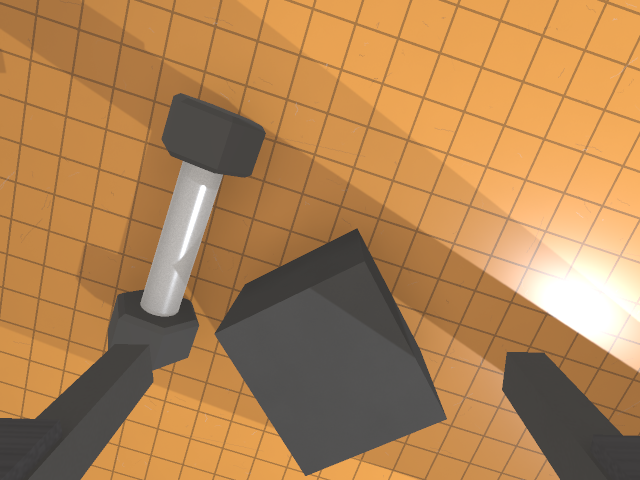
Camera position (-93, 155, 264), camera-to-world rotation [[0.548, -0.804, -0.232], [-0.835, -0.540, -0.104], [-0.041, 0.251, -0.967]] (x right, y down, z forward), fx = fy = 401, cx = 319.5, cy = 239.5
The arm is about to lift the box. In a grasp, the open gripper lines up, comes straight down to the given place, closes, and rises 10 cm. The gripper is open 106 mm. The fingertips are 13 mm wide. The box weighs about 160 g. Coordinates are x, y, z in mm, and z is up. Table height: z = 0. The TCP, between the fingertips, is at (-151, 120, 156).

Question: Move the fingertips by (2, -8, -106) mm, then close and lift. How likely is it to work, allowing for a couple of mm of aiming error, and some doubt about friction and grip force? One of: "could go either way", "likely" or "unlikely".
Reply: unlikely

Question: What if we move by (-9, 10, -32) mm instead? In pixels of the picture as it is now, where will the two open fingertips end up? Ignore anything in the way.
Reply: (154, 321) and (432, 326)

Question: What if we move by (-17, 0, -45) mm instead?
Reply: (181, 334) and (433, 339)

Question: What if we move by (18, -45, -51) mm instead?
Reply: (314, 319) and (566, 323)

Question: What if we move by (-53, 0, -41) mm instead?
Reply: (139, 399) and (383, 405)
